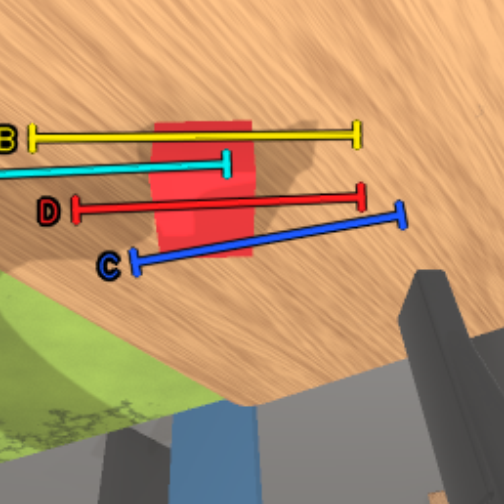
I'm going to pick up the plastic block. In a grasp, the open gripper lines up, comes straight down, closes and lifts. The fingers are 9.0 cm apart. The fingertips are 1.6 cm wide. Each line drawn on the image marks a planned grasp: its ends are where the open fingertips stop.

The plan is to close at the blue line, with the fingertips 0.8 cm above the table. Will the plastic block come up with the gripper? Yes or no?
No
